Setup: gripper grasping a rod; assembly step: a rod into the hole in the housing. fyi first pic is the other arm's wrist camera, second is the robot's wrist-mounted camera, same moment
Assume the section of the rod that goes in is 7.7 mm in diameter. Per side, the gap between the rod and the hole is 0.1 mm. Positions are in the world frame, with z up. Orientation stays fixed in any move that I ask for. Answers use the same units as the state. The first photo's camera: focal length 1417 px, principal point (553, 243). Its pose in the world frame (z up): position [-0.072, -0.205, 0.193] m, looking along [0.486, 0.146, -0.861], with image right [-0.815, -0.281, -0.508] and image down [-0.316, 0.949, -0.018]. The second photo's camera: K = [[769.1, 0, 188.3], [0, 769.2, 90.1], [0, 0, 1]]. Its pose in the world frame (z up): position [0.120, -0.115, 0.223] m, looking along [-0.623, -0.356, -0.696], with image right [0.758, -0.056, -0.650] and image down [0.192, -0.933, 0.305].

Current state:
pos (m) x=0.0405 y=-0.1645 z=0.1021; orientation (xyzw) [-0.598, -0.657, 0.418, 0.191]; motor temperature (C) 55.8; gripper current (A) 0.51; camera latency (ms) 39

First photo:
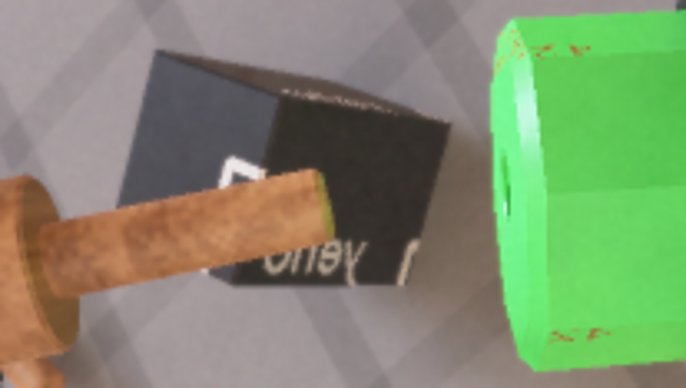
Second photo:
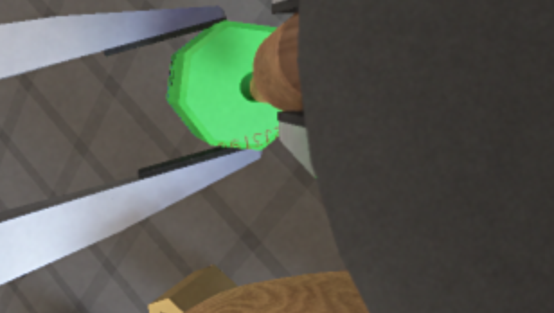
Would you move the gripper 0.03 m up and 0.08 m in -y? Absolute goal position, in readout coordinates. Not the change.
x=0.0405 y=-0.2445 z=0.1321
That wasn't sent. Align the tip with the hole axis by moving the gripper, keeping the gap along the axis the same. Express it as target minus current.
x=0.0011 y=-0.0003 z=-0.0012
